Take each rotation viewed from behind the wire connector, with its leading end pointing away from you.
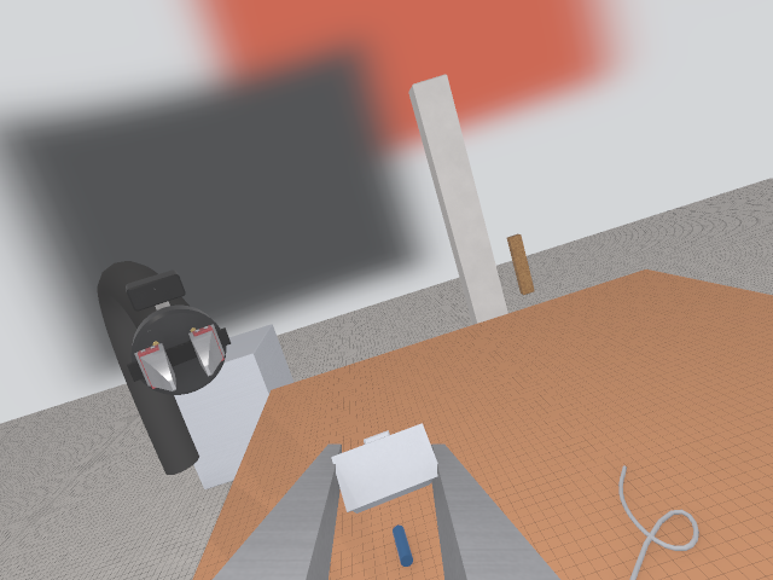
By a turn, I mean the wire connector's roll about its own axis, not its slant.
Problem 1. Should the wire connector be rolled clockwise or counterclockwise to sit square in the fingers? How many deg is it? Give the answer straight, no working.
19.7° clockwise

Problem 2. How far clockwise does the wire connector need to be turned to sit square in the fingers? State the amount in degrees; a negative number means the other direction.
+19.7
